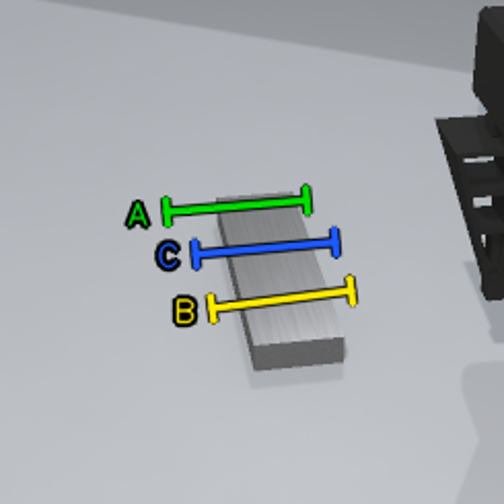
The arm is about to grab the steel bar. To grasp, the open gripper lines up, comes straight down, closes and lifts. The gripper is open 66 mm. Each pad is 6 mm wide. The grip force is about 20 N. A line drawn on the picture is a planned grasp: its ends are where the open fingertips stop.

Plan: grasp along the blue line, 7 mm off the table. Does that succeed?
Yes
